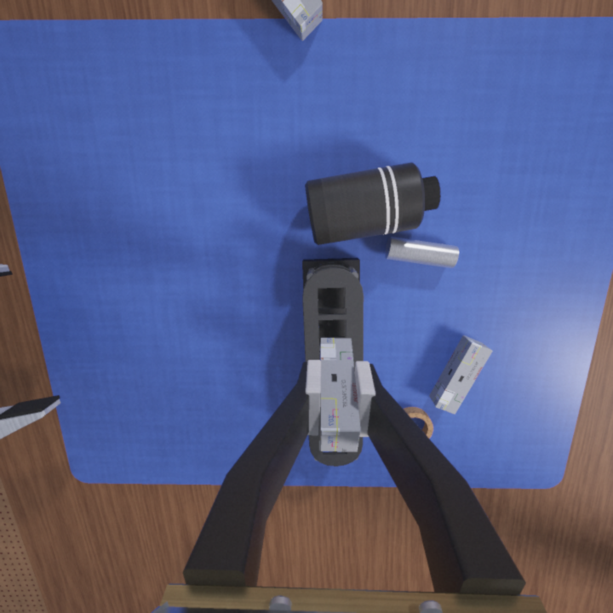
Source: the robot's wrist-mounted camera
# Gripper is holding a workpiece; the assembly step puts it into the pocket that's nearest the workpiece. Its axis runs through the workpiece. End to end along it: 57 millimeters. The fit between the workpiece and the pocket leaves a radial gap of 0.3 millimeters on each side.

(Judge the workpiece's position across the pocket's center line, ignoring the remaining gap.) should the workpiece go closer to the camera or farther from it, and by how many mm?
closer to the camera, 1.6 mm
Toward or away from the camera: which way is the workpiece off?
Away from the camera
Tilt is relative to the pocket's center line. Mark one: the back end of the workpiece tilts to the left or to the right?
left
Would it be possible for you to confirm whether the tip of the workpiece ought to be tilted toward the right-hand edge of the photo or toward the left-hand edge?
It ought to be tilted toward the left-hand edge.
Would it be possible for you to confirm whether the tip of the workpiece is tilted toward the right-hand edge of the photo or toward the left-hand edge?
It is tilted toward the right-hand edge.
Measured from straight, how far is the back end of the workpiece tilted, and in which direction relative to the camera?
23°, away from the camera
